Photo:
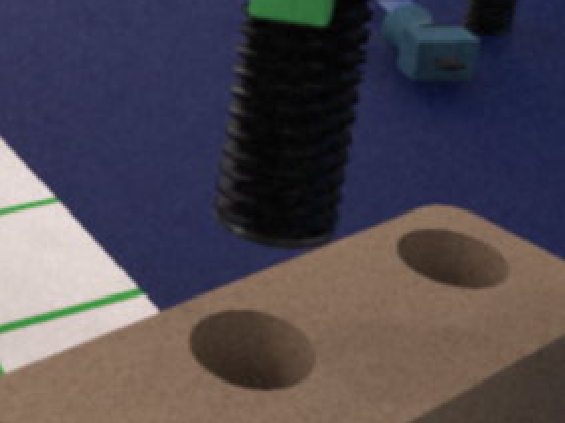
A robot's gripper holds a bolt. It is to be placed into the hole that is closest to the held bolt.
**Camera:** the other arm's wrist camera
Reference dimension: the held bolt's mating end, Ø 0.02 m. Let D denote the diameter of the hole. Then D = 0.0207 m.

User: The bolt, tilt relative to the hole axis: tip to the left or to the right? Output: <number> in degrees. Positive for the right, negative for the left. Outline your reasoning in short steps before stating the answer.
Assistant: Tip at (273, 224)
30 mm back along its center line: (302, 41)
If it were straight, that would be at (296, 48)
The difference has a component of 4.5 px to the right
At about 6.86 px/mm, that's 4.5 / 6.86 = 0.7 mm
Its rear end leans asin(0.7 / 30) = 1° that way, so its tip points to the left
So: -1
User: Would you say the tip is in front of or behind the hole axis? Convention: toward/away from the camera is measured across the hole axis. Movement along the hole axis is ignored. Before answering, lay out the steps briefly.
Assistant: Tip at (273, 224), hole at (252, 347)
Gap along the axis ≈ 22.1 mm
Pushed straight in, it lands at (258, 338)
Its miss has a component of 10.3 px away from the viewer
Scale that way ≈ 3.72 px/mm
Offset = 10.3 / 3.72 = 2.8 mm
So: behind
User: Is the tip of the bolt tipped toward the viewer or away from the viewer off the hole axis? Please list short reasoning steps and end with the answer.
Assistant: Tip at (273, 224)
30 mm back along its center line: (302, 41)
If it were straight, that would be at (296, 48)
The difference has a component of 10.0 px away from the viewer
At about 2.32 px/mm, that's 10.0 / 2.32 = 4.3 mm
Its rear end leans asin(4.3 / 30) = 8° that way, so its tip points toward the viewer
So: toward
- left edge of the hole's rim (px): (190, 335)
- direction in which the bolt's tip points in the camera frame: [-0.09, 0.96, 0.25]
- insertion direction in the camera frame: [-0.04, 0.92, 0.38]
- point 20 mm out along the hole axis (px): (265, 243)
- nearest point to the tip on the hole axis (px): (267, 232)
